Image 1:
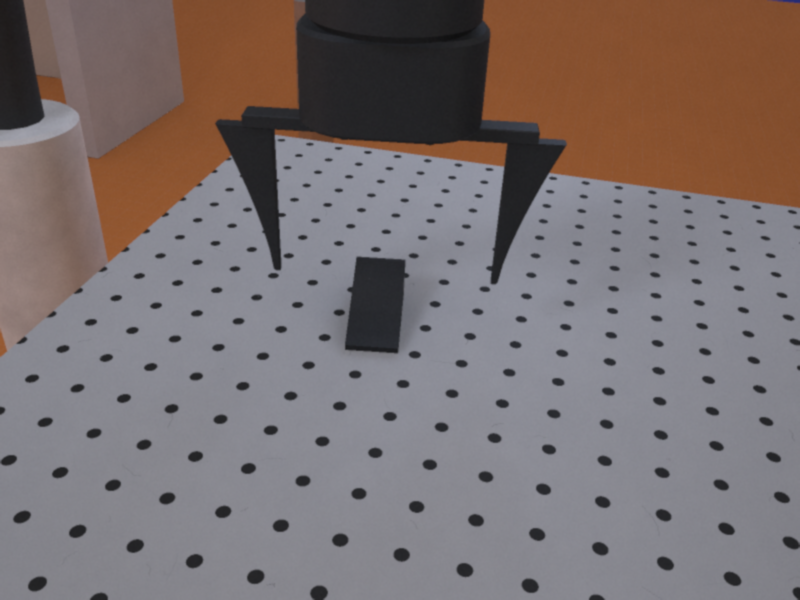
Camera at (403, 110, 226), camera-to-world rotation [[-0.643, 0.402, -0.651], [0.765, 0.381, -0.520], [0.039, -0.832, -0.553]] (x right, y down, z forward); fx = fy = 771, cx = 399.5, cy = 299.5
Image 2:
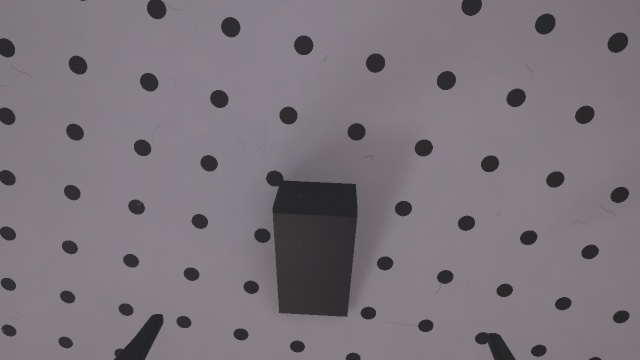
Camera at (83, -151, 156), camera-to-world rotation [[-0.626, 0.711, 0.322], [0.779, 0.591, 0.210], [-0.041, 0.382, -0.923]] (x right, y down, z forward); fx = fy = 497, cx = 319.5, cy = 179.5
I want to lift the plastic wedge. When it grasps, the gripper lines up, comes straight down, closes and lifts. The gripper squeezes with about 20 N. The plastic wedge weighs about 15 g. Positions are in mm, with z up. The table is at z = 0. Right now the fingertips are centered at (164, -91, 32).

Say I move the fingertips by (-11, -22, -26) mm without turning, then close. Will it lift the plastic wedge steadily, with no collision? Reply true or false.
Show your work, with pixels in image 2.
Open fingertips: (150, 215) and (443, 231)
Their height above the table: 6 mm
Way in: clear.
The fingers overlap it by 12 mm from their tips.
Width at the pads: 25 mm
Once gripped, the pads press on it head-on.
Weight: about 15 g
Center of mass: (315, 243), 7 mm horizontally from the middle of where it's gripped
The pads can hold that.
Answer: true

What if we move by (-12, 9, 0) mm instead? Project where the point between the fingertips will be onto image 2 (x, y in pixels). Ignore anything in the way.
(374, 319)

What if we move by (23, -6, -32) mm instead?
(277, 301)
